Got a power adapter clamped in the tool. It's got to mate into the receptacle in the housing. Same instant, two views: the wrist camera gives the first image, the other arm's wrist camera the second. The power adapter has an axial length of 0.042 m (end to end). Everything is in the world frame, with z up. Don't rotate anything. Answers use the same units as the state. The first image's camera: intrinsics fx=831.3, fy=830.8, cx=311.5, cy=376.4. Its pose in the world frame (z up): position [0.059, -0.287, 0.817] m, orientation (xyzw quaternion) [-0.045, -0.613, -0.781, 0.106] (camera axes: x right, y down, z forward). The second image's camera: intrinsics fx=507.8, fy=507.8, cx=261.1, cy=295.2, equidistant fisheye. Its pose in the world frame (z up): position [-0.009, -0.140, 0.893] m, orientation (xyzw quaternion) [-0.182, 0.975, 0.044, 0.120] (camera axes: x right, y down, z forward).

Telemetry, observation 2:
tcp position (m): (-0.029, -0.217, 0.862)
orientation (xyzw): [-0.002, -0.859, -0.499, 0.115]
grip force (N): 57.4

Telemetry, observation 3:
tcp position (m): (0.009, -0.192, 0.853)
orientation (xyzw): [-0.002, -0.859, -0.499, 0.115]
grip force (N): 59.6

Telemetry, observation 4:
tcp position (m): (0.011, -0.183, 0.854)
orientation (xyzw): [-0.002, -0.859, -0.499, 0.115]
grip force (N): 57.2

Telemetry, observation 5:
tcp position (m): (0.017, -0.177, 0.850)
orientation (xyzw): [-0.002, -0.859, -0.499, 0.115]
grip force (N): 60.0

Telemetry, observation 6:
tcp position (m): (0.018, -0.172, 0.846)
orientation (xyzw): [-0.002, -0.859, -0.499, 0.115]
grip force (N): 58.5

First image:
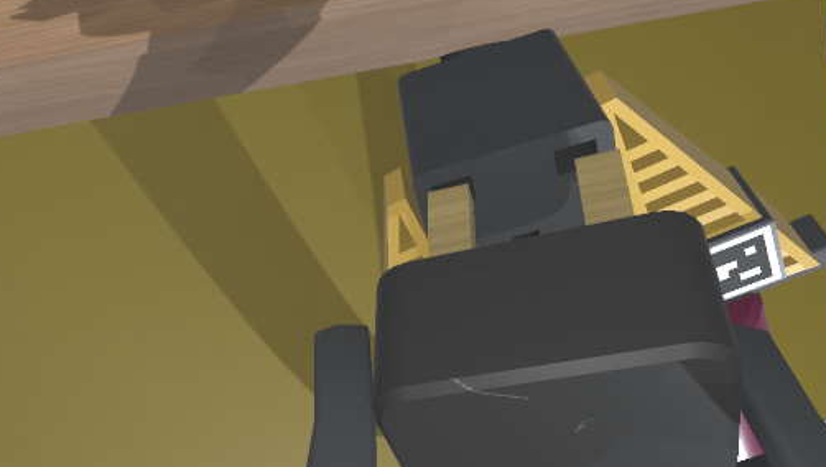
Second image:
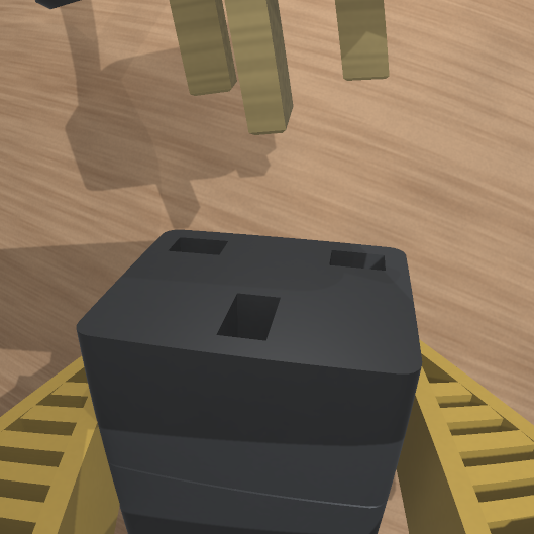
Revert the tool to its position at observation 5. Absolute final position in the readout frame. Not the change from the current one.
(0.017, -0.177, 0.850)
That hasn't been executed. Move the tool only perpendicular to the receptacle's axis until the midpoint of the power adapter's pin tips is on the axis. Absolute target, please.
(0.016, -0.168, 0.856)
